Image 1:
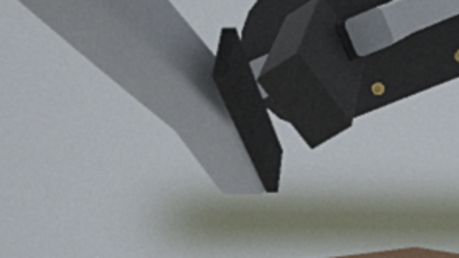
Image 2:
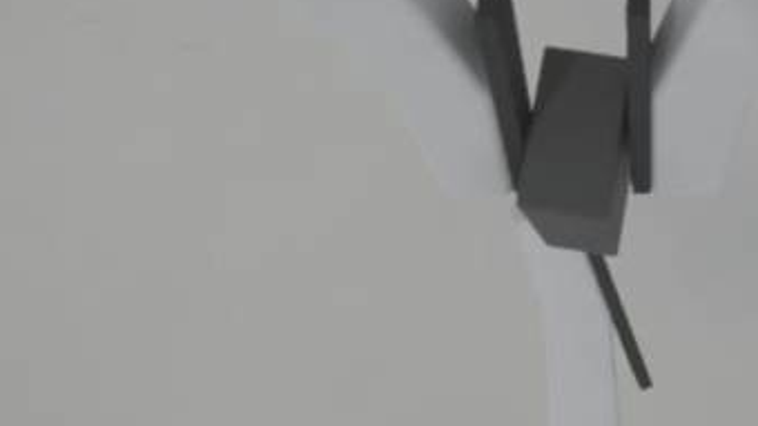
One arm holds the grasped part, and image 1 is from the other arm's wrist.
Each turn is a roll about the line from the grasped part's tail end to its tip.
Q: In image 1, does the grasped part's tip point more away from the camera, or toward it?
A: Toward
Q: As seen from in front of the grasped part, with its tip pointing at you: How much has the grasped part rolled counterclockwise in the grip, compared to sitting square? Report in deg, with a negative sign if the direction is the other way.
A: 9.0
